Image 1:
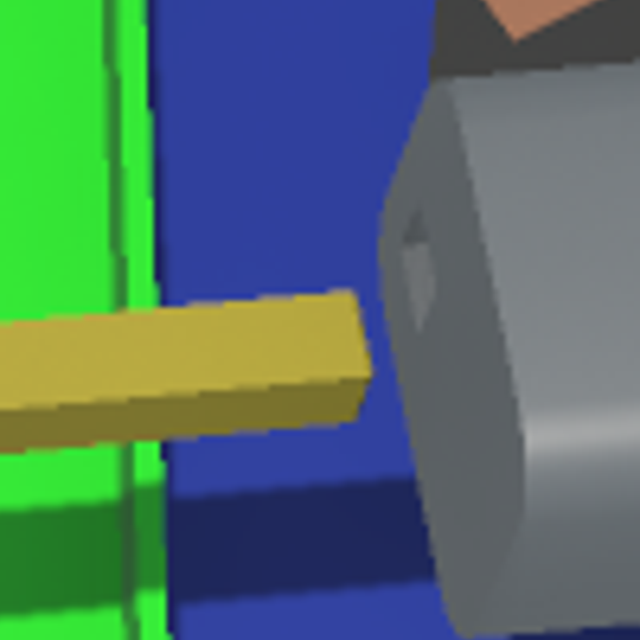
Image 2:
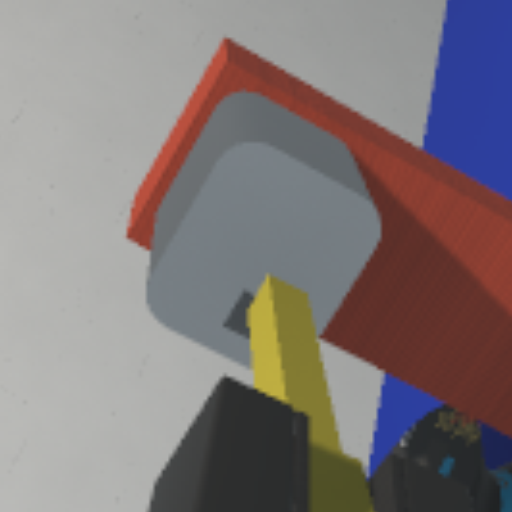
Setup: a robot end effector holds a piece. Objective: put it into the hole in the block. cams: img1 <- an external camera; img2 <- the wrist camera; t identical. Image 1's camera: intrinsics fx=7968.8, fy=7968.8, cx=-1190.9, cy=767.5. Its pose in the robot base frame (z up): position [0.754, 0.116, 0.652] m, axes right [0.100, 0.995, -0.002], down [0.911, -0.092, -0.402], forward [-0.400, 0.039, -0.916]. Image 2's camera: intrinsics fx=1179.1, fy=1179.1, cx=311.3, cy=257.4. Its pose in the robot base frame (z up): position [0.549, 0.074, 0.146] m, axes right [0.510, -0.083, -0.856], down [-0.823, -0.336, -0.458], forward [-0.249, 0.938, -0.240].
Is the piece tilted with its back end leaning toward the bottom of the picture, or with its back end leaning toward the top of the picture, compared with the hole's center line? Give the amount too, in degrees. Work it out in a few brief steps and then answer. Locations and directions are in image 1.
Tip at [358, 356]
20 mm back along its center line: [103, 379]
If it were straight, that would be at [103, 379]
The difference has a component of 0.0 px toward the top of the picture
At about 12.92 px/mm, that's 0.0 / 12.92 = 0.0 mm
Its back end leans asin(0.0 / 20) = 0° that way
So: 0°
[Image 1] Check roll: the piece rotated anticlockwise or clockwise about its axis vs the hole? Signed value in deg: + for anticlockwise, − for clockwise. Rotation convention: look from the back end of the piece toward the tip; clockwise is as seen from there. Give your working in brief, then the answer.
Across its tip, its midline runs from [350, 319] to [366, 393]
Matched to the hole, that would run from [350, 318] to [366, 394]
So it's rolled about 2° anticlockwise
So: 2
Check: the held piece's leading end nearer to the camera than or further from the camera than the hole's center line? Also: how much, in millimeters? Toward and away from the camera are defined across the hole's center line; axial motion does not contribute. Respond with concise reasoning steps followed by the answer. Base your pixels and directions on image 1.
Image 1: tip at [358, 356], hole at [418, 267]
Image 2: tip at [277, 300], hole at [252, 317]
Let g be the gap along the axis, d the offset away from image 1's camera, and s the offset downward in image 1
s ≈ 6.5 mm
In image 1 it looks 5.1 mm out along the axis: 0.97 g + 0.24 d = 5.1
In image 2 it looks -2.5 mm out along the axis: 0.38 g + 0.8 d - 0.45 s = -2.5
Solving: g = 5.8 mm, d = -2.2 mm
So: nearer, 2.2 mm
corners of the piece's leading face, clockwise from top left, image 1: [357, 298], [373, 373], [359, 414], [343, 339]
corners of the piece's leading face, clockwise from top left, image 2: [269, 276], [303, 292], [285, 324], [251, 308]
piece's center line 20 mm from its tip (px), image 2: [284, 348]
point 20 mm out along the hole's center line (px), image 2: [257, 365]
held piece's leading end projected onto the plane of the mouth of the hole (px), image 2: [275, 288]
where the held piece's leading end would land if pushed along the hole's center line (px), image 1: [432, 349]
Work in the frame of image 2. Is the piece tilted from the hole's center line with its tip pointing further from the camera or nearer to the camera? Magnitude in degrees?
0°
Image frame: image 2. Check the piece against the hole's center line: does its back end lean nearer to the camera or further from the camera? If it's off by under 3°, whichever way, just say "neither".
neither
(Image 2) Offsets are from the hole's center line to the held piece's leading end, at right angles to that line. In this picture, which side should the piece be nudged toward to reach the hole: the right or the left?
It should be nudged toward the left.
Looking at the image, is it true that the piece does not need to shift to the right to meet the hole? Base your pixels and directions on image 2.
Yes
